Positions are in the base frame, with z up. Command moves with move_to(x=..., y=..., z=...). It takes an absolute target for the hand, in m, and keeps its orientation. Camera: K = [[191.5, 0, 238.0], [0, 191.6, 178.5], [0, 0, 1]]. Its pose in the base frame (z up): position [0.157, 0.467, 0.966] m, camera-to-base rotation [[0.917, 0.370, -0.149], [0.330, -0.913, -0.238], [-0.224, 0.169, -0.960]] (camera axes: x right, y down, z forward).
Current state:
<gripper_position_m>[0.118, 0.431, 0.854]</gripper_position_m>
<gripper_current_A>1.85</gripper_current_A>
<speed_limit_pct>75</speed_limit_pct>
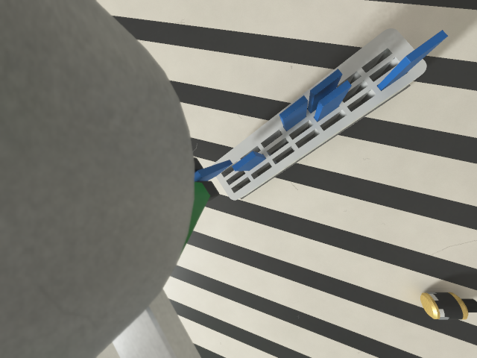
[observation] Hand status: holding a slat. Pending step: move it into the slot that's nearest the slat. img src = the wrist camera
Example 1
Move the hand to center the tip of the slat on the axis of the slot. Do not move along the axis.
move_to(x=0.119, y=0.430, z=0.854)
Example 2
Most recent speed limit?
75%
